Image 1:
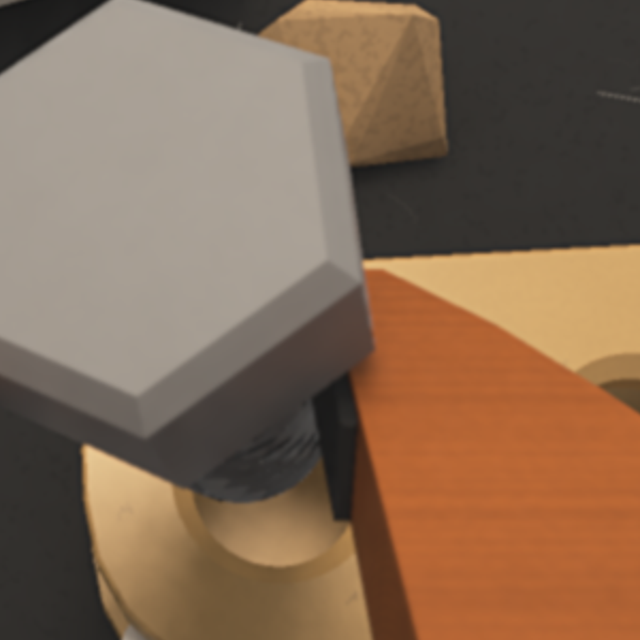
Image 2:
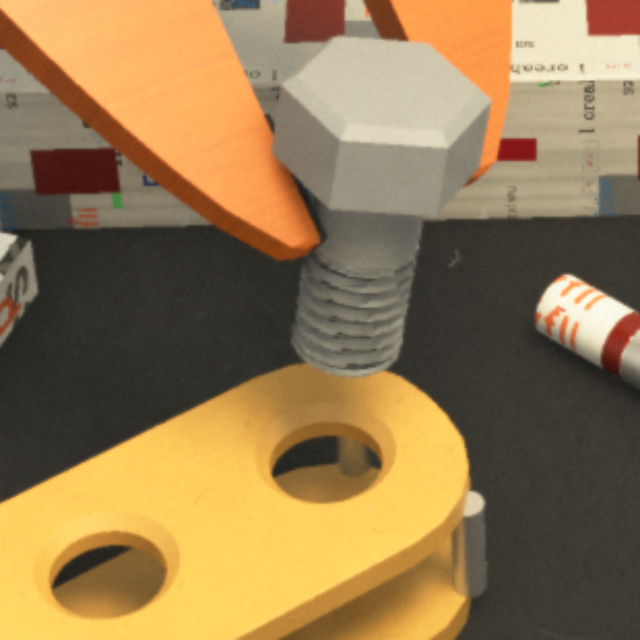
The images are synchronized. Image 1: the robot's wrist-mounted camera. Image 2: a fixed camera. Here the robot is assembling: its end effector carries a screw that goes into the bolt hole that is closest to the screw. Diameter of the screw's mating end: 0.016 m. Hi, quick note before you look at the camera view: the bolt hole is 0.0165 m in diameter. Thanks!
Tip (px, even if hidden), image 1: (243, 413)
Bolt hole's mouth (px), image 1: (276, 474)
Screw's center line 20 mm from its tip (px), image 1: (201, 333)
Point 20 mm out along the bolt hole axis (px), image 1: (295, 411)
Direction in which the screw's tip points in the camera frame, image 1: [0.21, 0.46, 0.86]
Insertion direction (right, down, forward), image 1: [0.00, 0.48, 0.88]
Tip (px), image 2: (345, 345)
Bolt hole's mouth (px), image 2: (325, 452)
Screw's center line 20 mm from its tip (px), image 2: (364, 231)
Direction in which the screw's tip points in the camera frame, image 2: [-0.17, 0.83, 0.53]
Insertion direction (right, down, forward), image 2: [0.00, 0.77, 0.63]
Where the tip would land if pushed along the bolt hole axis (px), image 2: (351, 440)
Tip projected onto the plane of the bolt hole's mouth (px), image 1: (231, 474)
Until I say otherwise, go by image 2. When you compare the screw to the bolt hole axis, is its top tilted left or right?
Right
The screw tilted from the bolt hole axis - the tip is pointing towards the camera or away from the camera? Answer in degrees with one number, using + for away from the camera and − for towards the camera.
-5.9
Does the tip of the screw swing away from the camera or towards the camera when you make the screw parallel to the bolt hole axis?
Away
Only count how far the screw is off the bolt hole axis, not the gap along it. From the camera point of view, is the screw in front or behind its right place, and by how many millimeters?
Behind, 2 mm
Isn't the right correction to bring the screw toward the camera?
Yes
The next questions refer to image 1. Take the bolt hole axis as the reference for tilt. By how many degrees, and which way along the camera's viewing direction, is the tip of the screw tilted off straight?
3.6° away from the camera
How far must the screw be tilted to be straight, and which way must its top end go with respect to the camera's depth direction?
3.6 degrees, top end away from the camera
